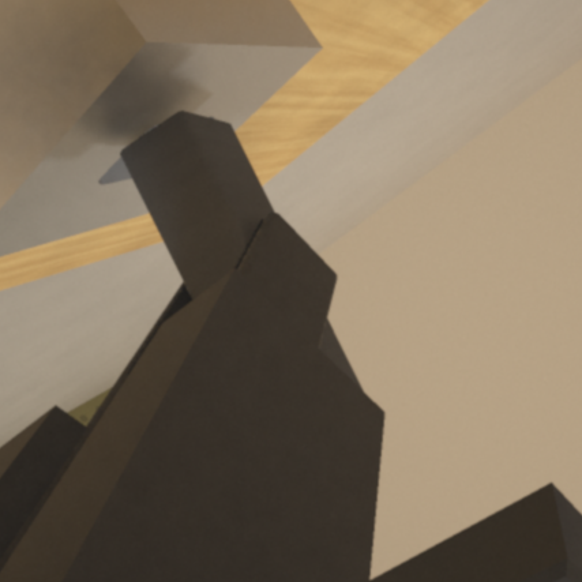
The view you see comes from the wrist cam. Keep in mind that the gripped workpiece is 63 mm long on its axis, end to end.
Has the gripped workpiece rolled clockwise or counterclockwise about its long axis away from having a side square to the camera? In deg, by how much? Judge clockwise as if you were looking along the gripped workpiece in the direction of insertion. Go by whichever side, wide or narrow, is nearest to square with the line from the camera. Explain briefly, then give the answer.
Across its leading end, its midline runs from [147, 155] to [206, 116]
Square to the camera, that would run from [137, 150] to [213, 122]
So it's rolled about 30° counterclockwise
Final answer: counterclockwise, 30°
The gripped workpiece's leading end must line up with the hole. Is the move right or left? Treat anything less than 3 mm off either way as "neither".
left
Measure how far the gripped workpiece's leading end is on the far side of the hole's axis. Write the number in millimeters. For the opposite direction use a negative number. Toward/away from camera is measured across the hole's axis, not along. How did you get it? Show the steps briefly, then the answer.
Leading end at [176, 136], hole at [158, 150]
Gap along the axis ≈ 3.4 mm
Pushed straight in, it lands at [165, 121]
Its miss has a component of 20.8 px toward the camera
Scale that way ≈ 1.66 px/mm
Offset = 20.8 / 1.66 = 12.5 mm
Final answer: -12.5
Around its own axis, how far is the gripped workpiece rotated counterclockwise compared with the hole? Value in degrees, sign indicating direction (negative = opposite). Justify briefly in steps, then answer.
Across its leading end, its midline runs from [147, 155] to [206, 116]
Matched to the hole, that would run from [152, 155] to [201, 115]
So it's rolled about 9° clockwise
Final answer: -9
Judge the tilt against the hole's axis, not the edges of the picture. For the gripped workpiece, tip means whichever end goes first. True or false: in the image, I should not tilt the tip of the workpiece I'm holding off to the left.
False
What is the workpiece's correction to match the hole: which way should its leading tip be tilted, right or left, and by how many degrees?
Left, 10 degrees
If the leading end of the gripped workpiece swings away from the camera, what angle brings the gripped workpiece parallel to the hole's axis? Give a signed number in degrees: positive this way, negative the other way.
-5
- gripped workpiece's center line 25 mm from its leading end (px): [233, 251]
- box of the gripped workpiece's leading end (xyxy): [119, 109, 228, 159]
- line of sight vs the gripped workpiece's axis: 68°
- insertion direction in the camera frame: [-0.57, -0.81, -0.14]
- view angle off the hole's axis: 73°
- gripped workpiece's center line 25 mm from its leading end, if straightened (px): [255, 241]
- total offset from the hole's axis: 13.3 mm
